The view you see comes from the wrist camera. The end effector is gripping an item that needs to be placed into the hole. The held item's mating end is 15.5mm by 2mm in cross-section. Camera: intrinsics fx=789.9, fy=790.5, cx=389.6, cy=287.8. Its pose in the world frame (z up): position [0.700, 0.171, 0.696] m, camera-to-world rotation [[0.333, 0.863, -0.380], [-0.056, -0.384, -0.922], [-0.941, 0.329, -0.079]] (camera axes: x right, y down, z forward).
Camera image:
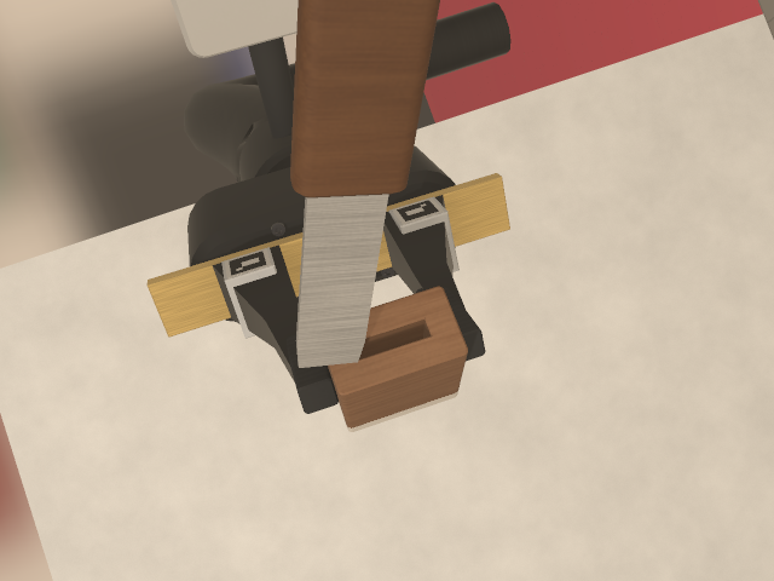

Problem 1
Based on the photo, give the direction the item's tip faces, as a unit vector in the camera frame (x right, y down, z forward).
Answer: [-0.13, 0.69, 0.71]

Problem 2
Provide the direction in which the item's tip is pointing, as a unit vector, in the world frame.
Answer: [0.28, -0.91, 0.29]

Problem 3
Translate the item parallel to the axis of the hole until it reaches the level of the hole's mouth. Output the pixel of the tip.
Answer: [328, 365]

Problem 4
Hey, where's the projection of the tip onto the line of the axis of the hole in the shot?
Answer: [392, 336]

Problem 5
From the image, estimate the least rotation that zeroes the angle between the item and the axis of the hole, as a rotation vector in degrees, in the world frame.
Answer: [14, -1, -17]

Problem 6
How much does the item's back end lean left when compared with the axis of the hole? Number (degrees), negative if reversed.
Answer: -11

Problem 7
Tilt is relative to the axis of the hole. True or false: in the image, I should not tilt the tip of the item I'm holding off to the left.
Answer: True

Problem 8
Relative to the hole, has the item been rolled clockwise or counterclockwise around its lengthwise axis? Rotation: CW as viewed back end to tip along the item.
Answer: clockwise

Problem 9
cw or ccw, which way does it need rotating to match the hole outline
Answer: ccw

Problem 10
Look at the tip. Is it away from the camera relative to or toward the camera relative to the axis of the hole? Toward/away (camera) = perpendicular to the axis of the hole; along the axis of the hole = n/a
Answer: toward

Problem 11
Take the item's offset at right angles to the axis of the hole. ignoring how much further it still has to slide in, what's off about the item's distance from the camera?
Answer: it's too close

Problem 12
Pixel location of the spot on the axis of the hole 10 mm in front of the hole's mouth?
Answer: [392, 323]

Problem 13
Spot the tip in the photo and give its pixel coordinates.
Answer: [328, 363]

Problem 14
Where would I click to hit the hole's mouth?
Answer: [392, 338]

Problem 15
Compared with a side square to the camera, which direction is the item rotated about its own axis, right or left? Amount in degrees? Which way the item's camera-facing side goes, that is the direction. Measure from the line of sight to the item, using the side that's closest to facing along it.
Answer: right, 15 degrees

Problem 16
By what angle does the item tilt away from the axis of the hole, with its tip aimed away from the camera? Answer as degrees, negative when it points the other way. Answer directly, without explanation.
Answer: -19

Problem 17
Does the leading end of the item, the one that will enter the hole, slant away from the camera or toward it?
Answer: toward

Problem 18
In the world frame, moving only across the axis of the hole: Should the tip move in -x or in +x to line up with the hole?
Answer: -x

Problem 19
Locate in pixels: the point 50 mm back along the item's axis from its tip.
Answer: [347, 197]

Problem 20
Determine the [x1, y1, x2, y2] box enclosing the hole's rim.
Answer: [353, 318, 431, 359]

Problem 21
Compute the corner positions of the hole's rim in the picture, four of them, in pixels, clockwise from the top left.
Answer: [353, 341], [424, 318], [431, 335], [359, 359]

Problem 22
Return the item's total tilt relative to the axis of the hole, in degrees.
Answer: 22 degrees
